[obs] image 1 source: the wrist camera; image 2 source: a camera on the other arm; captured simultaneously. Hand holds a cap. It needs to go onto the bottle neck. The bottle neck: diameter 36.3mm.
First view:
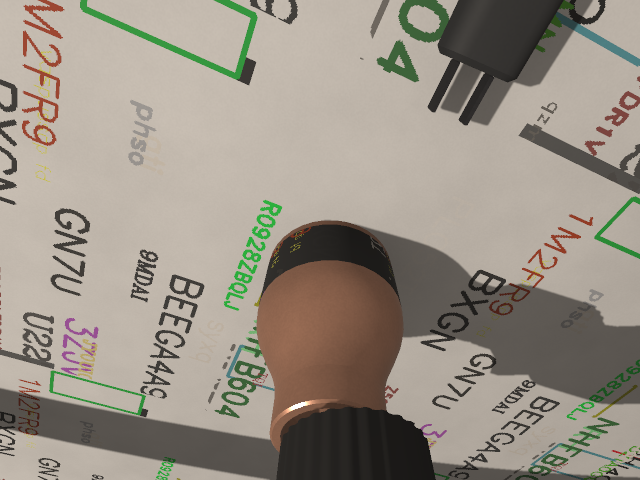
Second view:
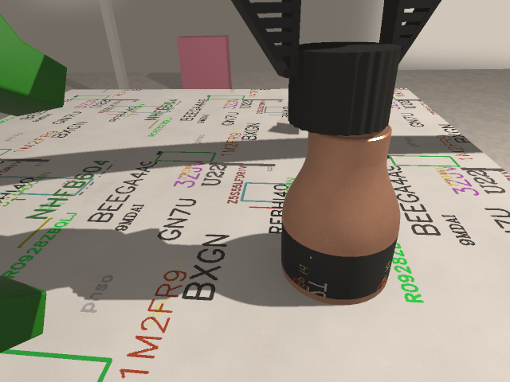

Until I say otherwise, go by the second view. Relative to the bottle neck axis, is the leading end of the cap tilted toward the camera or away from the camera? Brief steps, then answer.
Leading end at (336, 119)
20 mm back along its center line: (341, 72)
If it were straight, that would be at (341, 72)
The difference has a component of 0.3 px away from the camera
At about 0.49 px/mm, that's 0.3 / 0.49 = 0.6 mm
Its rear end leans asin(0.6 / 20) = 2° that way, so its leading end points toward the camera
Answer: toward

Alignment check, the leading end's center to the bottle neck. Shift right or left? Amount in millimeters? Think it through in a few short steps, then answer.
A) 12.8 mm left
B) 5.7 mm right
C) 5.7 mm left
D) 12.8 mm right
Leading end at (336, 119), bottle neck at (349, 125)
Gap along the axis ≈ 3.6 mm
Pushed straight on, it lands at (336, 127)
Its miss has a component of 13.1 px left
Scale that way ≈ 2.3 px/mm
Offset = 13.1 / 2.3 = 5.7 mm
Answer: B

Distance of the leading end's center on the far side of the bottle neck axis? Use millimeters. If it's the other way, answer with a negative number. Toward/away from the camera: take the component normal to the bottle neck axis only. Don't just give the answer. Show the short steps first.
The second view: leading end at (336, 119), bottle neck at (349, 125)
The first view: leading end at (353, 450), bottle neck at (329, 439)
Let g be the gap along the axis, d the offset away from the second view's camera, and s the offset to the right in the second view
s ≈ -5.7 mm
In the second view it looks 2.0 mm out along the axis: 0.95 g + 0.32 d + 0.01 s = 2.0
In the first view it looks 7.0 mm across the axis (right is positive): -0.54 d - 0.84 s = 7.0
Solving: g = 3.5 mm, d = -4.1 mm
Answer: -4.1

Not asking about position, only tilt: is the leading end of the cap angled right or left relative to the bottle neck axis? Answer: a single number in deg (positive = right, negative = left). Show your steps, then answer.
Leading end at (336, 119)
20 mm back along its center line: (341, 72)
If it were straight, that would be at (341, 72)
The difference has a component of 0.2 px left
At about 2.51 px/mm, that's 0.2 / 2.51 = 0.1 mm
Its rear end leans asin(0.1 / 20) = 0° that way
Answer: 0

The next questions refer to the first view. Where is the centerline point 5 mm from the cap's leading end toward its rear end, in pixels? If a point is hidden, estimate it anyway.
(354, 468)

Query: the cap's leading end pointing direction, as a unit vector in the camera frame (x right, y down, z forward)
[0.03, -0.54, 0.84]

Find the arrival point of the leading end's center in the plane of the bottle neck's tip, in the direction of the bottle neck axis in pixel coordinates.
(353, 438)

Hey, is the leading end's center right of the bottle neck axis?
yes

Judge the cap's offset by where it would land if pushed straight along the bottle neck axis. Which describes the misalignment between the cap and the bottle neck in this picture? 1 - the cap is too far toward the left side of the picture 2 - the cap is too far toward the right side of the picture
2
